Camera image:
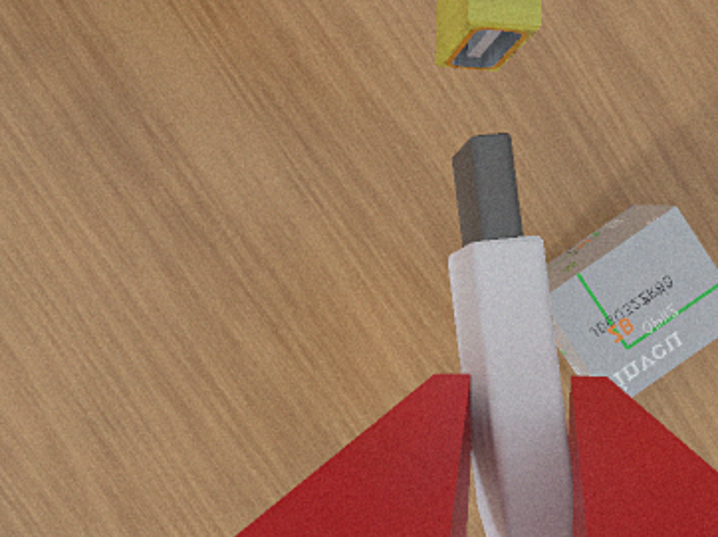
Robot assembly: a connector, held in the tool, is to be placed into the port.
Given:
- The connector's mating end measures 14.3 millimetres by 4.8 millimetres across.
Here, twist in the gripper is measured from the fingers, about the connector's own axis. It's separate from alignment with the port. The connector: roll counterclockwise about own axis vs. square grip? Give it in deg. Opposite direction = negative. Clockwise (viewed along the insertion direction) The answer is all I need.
-13
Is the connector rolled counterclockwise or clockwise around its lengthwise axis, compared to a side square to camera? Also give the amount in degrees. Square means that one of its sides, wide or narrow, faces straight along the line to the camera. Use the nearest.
Clockwise, 12°
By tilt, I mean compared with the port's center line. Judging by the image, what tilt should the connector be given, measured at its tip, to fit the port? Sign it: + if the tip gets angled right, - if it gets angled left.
8°
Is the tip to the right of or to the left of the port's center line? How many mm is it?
Left, 0.4 mm
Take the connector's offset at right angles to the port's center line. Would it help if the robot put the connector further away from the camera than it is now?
No
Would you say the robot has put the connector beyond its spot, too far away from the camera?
Yes
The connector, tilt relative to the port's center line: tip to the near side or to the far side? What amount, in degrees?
Near side, 2°
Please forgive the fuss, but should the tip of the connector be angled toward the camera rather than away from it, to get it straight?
No
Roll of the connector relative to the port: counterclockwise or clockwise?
Counterclockwise
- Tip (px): x=479, y=145
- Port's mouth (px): x=485, y=49
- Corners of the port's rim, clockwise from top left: x=478, y=28, x=524, y=32, x=491, y=68, x=449, y=65
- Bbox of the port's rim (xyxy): [449, 28, 524, 68]
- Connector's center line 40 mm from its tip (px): x=522, y=493
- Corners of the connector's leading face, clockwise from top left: x=470, y=135, x=512, y=131, x=488, y=154, x=449, y=157
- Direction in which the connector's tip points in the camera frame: [-0.12, -0.99, 0.06]
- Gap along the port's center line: 9.5 mm
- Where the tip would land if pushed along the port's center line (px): x=481, y=64
